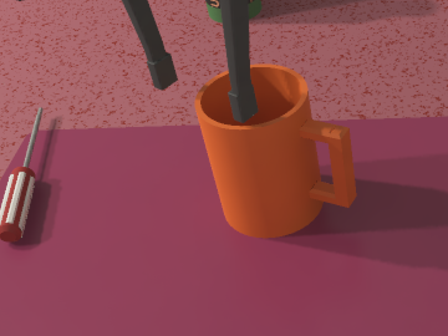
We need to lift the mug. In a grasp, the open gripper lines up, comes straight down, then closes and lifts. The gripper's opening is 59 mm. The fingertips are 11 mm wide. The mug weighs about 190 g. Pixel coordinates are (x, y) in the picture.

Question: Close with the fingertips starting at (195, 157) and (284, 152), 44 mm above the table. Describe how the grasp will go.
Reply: It's held firmly, and lifts cleanly.
